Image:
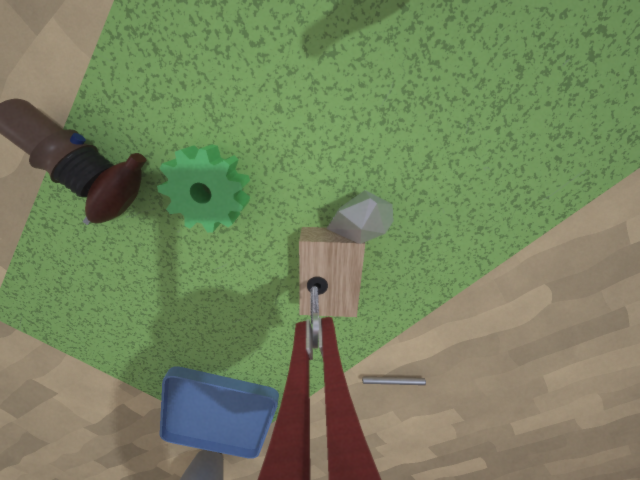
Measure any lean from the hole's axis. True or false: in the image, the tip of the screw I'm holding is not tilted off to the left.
False

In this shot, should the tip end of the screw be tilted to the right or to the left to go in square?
It should be tilted to the right.

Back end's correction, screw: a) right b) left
b

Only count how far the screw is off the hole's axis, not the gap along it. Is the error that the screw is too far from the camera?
No

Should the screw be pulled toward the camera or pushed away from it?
pushed

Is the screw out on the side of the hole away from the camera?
No

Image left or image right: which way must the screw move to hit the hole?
Image right

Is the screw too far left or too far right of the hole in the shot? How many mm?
Left, 2 mm
